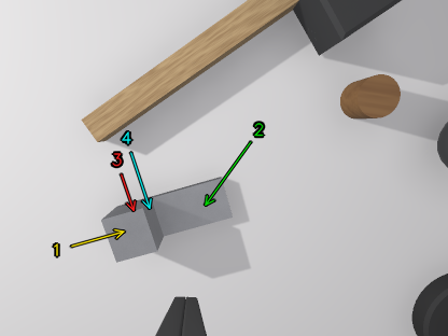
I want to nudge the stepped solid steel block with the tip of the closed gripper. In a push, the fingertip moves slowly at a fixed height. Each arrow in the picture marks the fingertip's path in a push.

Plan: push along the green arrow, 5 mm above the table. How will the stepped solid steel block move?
It slides, and turns clockwise by about 15° (seen from above).
